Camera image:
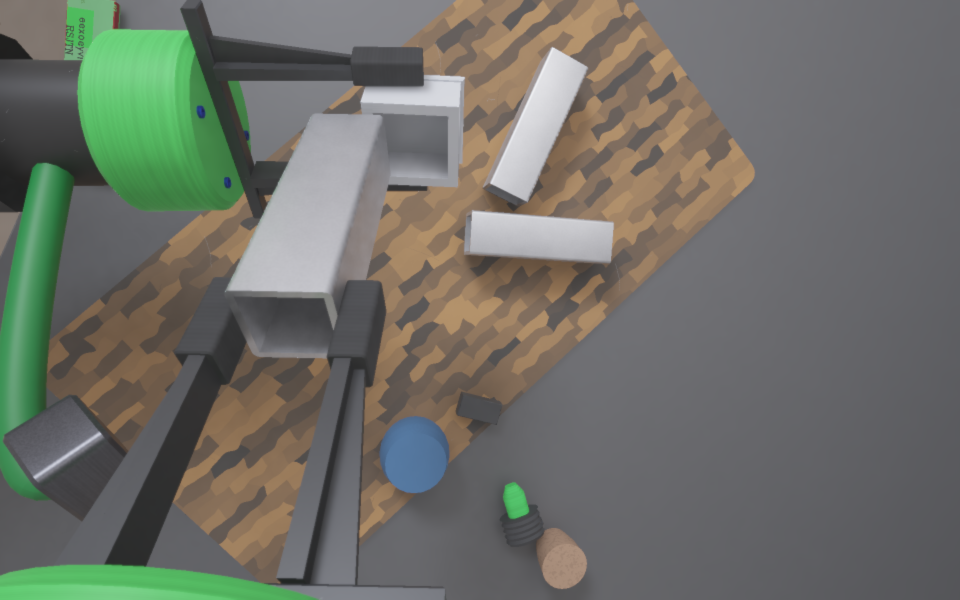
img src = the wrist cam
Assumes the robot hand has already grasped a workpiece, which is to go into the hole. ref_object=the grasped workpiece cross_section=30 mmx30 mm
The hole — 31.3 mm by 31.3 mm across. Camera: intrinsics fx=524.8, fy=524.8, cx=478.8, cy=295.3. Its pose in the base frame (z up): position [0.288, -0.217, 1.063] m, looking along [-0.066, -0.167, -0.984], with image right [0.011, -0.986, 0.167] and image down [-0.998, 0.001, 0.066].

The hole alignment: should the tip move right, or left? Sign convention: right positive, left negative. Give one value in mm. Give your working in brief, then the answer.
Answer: Tip at [352, 147], hole at [412, 147]
Gap along the axis ≈ 3.3 mm
Pushed straight in, it lands at [353, 142]
Its miss has a component of 58.2 px left
Scale that way ≈ 2.37 px/mm
Offset = 58.2 / 2.37 = 24.6 mm
So: +24.6

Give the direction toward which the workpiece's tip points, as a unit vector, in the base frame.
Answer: [0.67, -0.13, -0.73]

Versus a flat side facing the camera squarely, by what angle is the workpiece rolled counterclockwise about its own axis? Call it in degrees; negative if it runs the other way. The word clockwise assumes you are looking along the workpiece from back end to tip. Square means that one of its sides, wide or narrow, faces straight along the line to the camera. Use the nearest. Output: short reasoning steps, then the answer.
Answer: Across its tip, its midline runs from [317, 146] to [387, 147]
Square to the camera, that would run from [317, 132] to [385, 160]
So it's rolled about 25° counterclockwise
So: +25

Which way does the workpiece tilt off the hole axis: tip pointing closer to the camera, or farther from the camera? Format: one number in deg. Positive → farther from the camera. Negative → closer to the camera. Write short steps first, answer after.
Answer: Tip at [352, 147]
50 mm back along its center line: [327, 219]
If it were straight, that would be at [329, 223]
The difference has a component of 3.3 px closer to the camera
At about 2.03 px/mm, that's 3.3 / 2.03 = 1.6 mm
Its back end leans asin(1.6 / 50) = 2° that way, so its tip points farther from the camera
So: +2

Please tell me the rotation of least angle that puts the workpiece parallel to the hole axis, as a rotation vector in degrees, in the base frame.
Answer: [0, -2, 1]

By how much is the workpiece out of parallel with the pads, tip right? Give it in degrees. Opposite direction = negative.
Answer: 0

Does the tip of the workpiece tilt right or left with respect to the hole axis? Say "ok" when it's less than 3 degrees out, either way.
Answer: ok
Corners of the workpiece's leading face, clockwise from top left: [309, 113], [383, 114], [391, 177], [324, 176]
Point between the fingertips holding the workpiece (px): [302, 295]
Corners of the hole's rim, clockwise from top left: [372, 112], [448, 116], [448, 179], [379, 176]
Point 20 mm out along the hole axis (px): [407, 174]
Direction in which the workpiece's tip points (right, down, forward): [0.01, -0.72, 0.69]
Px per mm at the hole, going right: 2.3
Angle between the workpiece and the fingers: 0 degrees
